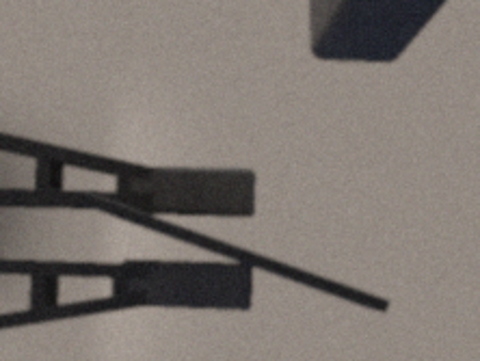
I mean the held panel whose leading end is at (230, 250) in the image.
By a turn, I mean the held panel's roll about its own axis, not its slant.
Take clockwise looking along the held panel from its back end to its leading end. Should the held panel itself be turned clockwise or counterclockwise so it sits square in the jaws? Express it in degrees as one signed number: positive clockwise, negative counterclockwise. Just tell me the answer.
18
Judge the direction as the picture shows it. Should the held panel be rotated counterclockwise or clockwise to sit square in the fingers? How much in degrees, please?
counterclockwise, 18 deg
